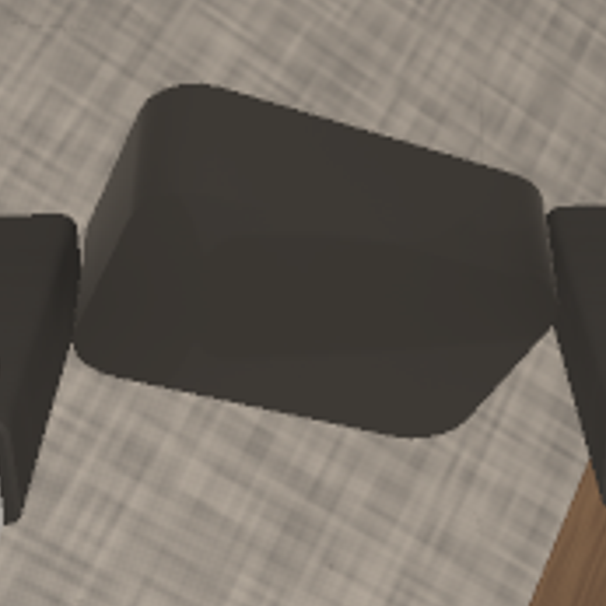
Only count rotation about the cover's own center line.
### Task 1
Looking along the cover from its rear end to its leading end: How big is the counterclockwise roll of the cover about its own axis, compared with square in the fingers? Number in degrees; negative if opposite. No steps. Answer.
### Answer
-24
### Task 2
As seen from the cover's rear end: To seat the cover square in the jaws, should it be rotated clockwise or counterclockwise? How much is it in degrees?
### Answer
counterclockwise, 24 deg
